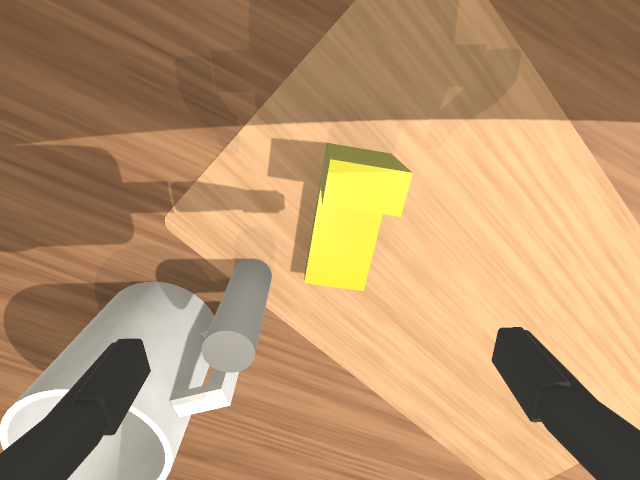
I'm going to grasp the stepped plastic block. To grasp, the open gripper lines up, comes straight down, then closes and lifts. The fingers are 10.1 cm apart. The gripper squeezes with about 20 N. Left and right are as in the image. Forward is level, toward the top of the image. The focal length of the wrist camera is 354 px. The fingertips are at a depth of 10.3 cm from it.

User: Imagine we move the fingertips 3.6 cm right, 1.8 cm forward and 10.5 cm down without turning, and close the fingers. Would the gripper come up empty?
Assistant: No

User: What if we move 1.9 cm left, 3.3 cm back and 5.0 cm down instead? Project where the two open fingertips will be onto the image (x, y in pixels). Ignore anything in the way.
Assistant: (166, 336) and (387, 330)

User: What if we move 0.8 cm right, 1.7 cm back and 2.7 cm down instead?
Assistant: (207, 341) and (472, 333)

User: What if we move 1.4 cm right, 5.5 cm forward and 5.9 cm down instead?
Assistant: (222, 132) and (487, 125)

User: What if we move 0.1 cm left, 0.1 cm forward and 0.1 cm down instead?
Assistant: (144, 348) and (487, 338)

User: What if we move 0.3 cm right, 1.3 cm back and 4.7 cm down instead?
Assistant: (207, 302) and (443, 295)
